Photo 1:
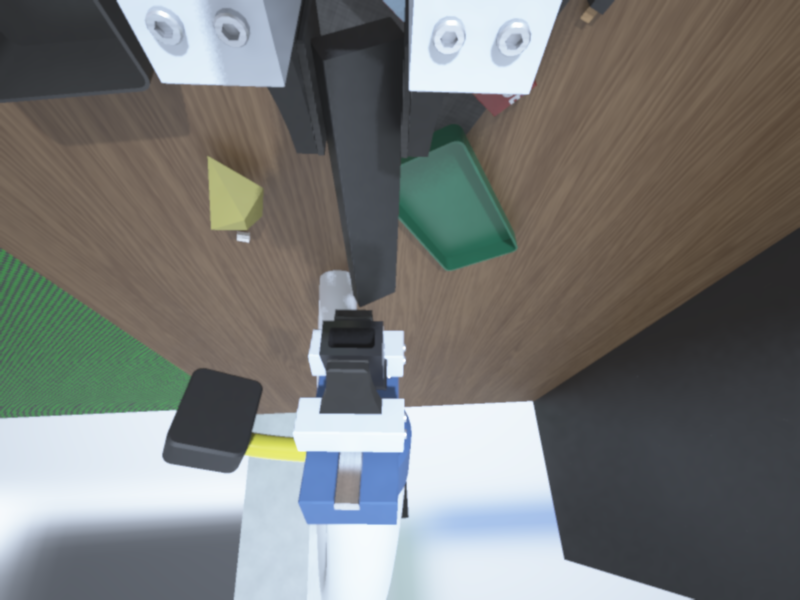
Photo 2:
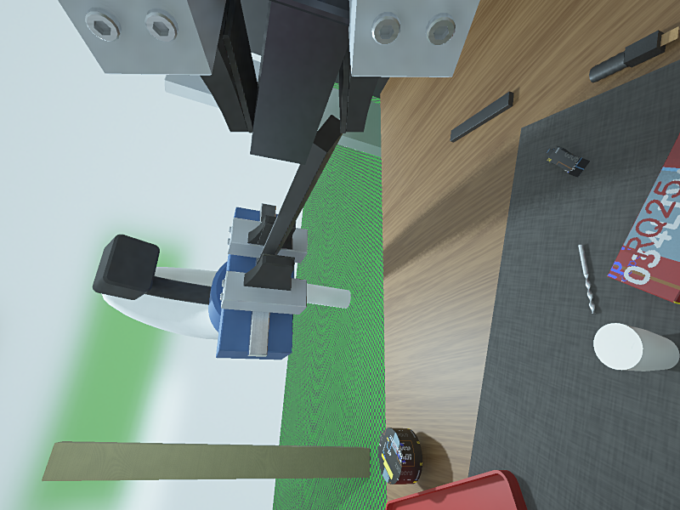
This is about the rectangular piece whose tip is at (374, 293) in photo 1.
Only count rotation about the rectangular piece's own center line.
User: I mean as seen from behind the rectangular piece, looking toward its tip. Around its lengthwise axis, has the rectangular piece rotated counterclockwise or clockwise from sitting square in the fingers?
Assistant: Counterclockwise
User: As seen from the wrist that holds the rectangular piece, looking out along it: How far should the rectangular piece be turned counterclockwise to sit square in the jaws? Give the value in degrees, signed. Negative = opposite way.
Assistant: -28
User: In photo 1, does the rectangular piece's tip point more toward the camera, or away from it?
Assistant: Away
